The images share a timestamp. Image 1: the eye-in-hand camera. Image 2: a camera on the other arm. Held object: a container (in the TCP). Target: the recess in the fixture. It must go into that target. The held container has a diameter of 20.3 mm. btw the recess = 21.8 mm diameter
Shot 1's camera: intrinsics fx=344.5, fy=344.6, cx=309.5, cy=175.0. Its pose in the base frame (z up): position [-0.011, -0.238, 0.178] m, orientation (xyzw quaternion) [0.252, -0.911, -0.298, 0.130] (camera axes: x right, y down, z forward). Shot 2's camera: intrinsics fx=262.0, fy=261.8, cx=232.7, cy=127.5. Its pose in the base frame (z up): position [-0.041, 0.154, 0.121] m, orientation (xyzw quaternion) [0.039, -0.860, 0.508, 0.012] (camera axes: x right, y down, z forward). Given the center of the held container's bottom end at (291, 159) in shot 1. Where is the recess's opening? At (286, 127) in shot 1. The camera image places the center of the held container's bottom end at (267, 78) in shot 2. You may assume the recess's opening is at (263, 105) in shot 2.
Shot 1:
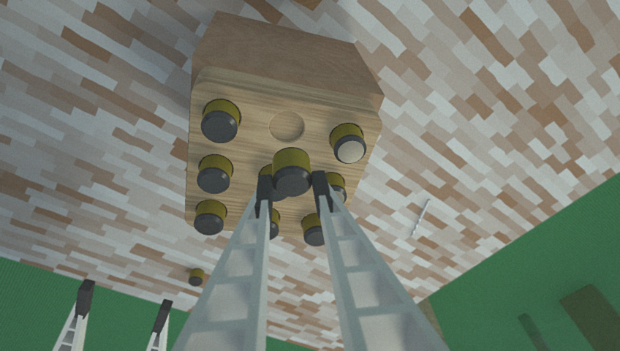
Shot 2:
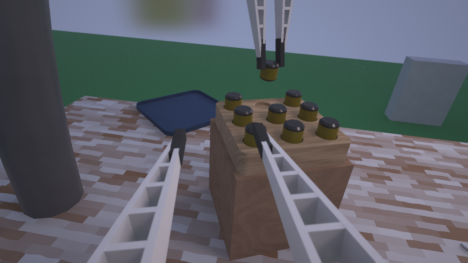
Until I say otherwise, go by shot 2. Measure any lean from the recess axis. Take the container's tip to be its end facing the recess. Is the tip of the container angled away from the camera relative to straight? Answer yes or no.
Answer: yes

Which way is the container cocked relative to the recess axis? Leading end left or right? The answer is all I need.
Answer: left
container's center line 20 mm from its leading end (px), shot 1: (292, 185)
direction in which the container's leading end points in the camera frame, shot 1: [-0.08, -0.69, 0.72]
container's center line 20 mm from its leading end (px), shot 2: (270, 62)
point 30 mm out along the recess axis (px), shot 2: (266, 82)
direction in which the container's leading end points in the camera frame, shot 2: [-0.10, 0.82, 0.57]
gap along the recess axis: 34.1 mm
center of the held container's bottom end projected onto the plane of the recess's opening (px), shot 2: (264, 105)
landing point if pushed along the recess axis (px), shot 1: (288, 127)
